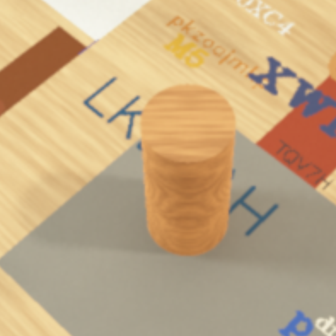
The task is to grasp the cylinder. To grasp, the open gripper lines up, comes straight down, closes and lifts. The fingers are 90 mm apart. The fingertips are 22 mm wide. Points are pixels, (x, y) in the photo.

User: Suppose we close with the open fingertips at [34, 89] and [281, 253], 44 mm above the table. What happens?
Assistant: It's held firmly, and lifts cleanly.
